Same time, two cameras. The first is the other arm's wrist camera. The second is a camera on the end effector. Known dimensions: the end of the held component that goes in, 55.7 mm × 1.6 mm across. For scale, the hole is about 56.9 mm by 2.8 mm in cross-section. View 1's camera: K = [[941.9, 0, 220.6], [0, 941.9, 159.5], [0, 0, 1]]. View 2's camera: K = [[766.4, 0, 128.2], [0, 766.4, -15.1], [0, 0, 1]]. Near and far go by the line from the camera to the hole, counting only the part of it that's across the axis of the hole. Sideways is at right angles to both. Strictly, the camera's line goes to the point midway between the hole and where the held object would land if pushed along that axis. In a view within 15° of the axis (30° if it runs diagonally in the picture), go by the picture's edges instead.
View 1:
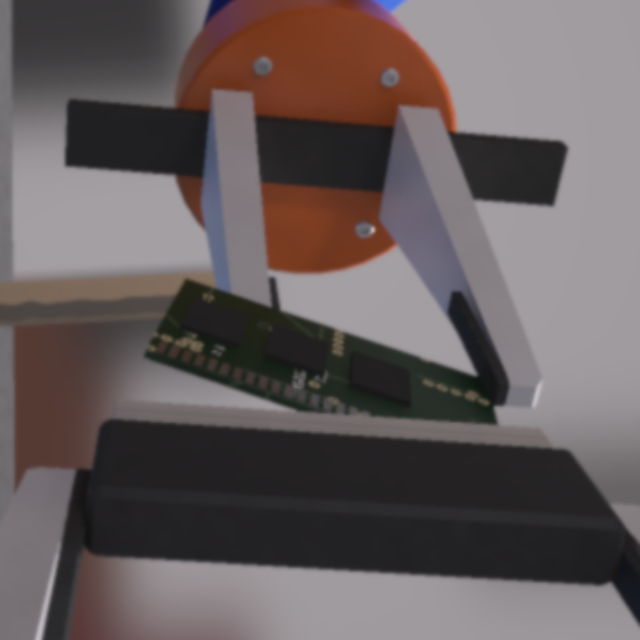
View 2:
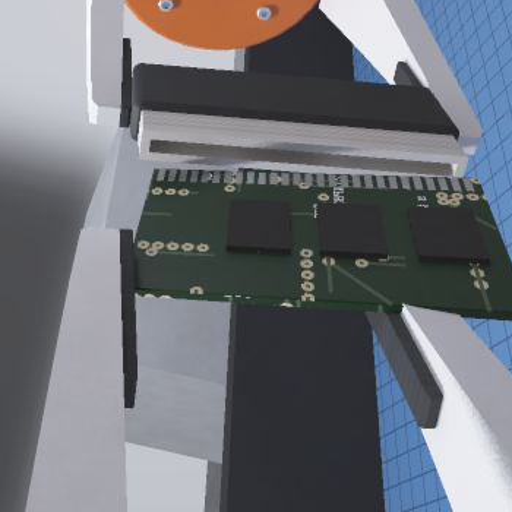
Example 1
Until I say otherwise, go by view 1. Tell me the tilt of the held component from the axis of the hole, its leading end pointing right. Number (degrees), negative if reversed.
-10
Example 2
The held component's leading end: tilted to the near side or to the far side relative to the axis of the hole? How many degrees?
4° to the near side
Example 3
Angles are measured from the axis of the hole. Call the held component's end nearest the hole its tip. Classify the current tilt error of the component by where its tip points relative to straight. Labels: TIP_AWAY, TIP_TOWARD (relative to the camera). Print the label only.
TIP_TOWARD
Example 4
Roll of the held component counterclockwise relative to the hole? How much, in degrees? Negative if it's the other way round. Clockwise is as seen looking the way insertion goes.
11
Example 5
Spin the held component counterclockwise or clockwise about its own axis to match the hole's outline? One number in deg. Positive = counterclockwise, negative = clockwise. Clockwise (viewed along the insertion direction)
-11
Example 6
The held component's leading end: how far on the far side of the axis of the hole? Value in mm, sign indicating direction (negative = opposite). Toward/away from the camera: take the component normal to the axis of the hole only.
0.2
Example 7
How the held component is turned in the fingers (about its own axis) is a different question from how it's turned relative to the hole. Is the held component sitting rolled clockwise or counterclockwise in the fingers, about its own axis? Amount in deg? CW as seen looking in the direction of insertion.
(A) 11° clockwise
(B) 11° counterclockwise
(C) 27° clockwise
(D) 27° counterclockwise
B
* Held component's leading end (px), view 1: (324, 416)
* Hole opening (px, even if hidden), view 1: (328, 434)
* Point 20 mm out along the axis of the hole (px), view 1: (310, 369)
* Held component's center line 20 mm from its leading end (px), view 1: (330, 357)
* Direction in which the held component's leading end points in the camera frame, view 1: [-0.16, 0.22, -0.96]
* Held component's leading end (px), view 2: (309, 176)
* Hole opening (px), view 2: (303, 158)
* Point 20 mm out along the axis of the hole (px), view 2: (330, 231)
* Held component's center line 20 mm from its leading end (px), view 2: (312, 252)
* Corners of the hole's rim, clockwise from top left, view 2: (150, 139), (457, 164), (453, 176), (148, 152)
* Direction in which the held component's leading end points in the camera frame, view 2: [0.19, -0.35, 0.92]
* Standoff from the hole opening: 5.3 mm
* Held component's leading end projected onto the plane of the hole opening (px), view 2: (303, 158)
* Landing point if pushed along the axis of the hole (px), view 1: (329, 435)
